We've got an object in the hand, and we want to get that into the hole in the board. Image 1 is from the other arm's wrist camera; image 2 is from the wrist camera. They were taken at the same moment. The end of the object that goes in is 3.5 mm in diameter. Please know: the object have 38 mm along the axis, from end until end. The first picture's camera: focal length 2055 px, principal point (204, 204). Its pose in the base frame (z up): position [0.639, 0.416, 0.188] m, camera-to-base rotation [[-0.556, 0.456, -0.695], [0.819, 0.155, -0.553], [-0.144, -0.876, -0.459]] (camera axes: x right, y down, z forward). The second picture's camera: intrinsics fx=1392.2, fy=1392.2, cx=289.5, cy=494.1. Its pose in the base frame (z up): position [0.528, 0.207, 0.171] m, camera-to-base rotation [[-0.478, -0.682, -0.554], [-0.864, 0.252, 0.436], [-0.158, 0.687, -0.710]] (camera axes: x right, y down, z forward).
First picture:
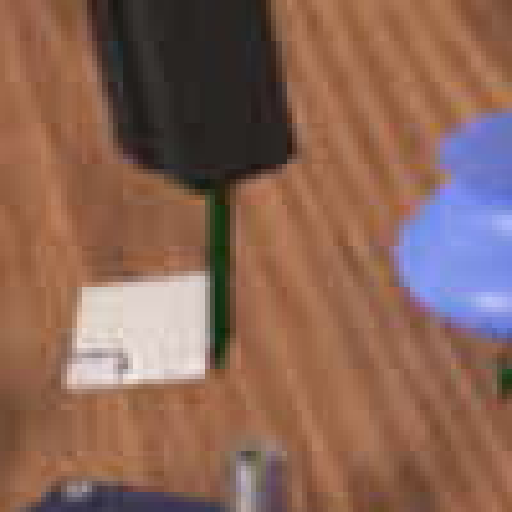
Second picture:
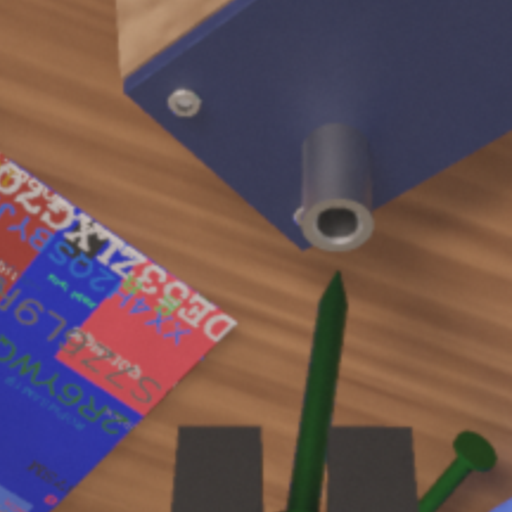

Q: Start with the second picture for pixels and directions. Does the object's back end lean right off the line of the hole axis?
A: No
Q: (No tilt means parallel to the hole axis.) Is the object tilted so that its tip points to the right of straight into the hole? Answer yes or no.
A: yes
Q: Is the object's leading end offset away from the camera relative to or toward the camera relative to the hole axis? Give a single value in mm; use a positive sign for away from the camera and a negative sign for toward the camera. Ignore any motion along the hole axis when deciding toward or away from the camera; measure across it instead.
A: -5
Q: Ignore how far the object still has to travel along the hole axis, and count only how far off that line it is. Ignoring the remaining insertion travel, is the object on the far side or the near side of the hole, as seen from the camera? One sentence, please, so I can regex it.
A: It is on the near side.
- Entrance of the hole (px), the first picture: (255, 452)
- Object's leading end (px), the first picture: (219, 372)
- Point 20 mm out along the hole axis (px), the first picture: (250, 316)
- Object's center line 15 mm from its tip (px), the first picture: (220, 271)
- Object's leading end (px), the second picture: (338, 271)
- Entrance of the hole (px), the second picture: (337, 225)
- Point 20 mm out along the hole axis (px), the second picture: (340, 347)
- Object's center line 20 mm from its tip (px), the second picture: (318, 404)
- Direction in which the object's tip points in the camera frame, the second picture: [0.13, -0.81, 0.58]
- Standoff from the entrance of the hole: 13 mm
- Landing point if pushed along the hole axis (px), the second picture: (336, 194)
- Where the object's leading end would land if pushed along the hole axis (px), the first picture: (223, 460)
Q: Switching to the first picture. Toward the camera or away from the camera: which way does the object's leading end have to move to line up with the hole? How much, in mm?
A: 2 mm away
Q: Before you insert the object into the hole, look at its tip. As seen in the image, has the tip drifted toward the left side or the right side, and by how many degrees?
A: The left side, 3 degrees
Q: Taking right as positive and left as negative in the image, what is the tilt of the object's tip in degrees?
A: -3°
